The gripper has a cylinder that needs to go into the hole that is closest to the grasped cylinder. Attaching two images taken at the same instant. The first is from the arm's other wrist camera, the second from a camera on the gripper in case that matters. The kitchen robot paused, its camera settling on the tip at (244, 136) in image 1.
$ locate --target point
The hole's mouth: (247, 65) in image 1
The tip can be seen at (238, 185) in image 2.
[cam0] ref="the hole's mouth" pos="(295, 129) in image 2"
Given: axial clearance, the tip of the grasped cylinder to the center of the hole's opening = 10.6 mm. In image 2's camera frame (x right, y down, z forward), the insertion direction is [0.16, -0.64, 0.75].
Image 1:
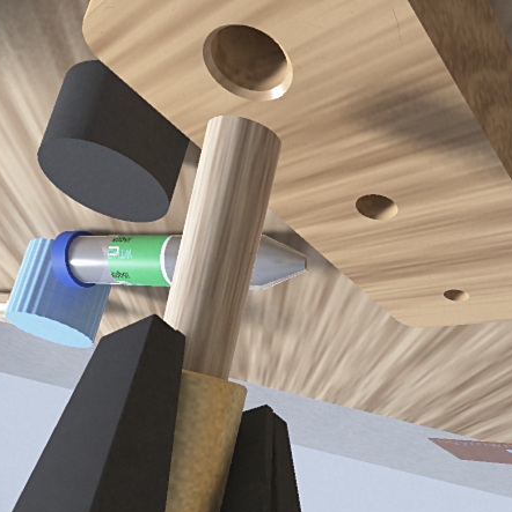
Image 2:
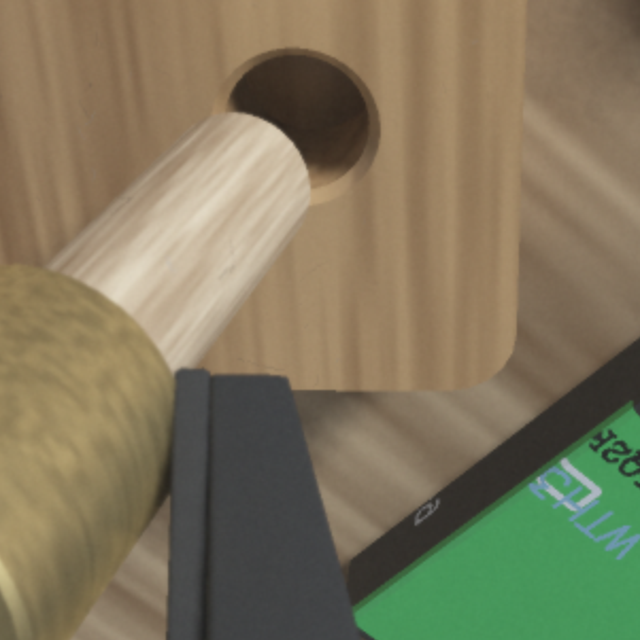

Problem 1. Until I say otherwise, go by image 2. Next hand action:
Tilt the cylinder's rear end 11.1° right and 4.4° away from the camera, pivoting on its tip. Shift the cylinder 3.3 mm right and 0.8 mm towards the camera. Then push it straight in.
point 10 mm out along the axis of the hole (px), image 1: (232, 118)
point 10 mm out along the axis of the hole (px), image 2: (280, 184)
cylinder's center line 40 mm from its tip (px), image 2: (36, 413)
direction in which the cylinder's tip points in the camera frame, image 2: [0.33, -0.53, 0.79]
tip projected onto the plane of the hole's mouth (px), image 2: (256, 127)
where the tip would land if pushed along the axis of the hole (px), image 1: (260, 81)
